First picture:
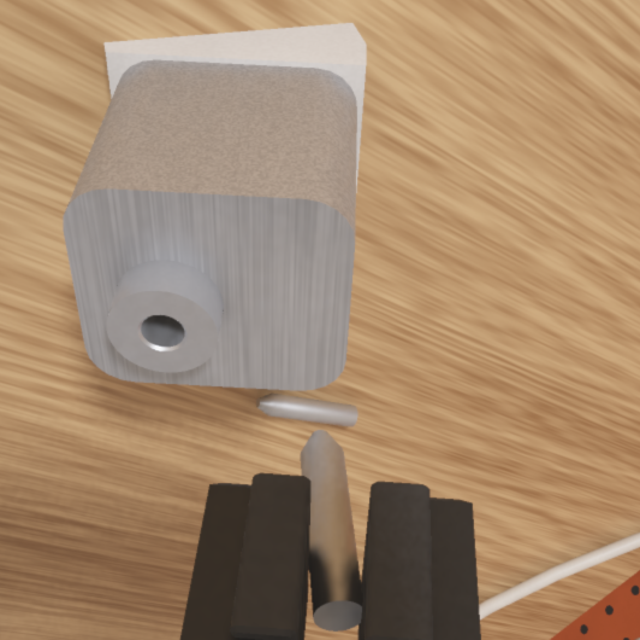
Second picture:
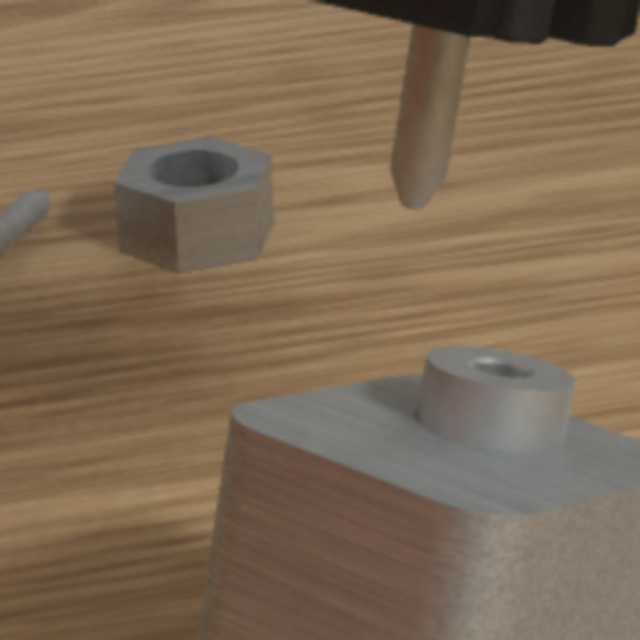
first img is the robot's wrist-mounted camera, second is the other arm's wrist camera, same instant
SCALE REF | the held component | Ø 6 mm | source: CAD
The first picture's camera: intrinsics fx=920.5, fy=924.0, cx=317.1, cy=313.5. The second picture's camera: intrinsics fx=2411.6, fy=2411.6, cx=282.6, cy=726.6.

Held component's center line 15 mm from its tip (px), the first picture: (329, 522)
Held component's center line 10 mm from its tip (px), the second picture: (428, 111)
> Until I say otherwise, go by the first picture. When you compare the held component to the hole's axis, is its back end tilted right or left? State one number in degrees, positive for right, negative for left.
6
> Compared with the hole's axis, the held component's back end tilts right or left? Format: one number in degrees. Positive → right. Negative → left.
6
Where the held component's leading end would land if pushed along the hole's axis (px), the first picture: (325, 333)
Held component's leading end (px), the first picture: (319, 436)
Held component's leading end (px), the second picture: (412, 205)
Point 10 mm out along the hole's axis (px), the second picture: (517, 283)
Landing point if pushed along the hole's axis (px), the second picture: (379, 397)
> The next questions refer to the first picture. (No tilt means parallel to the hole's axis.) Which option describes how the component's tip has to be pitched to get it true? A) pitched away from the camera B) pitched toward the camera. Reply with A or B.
B
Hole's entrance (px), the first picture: (162, 333)
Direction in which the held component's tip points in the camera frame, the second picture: [-0.13, 0.85, 0.51]
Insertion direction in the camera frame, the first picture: [0.04, -0.67, 0.74]
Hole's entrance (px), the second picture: (500, 367)
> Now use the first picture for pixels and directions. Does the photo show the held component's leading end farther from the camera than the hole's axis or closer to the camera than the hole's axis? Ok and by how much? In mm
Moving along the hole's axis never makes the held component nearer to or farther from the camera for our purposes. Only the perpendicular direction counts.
5 mm closer
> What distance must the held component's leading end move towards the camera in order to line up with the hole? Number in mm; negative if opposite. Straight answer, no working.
-5
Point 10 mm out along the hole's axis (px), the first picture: (151, 379)
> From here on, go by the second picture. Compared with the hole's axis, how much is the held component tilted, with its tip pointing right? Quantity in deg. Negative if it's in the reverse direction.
0
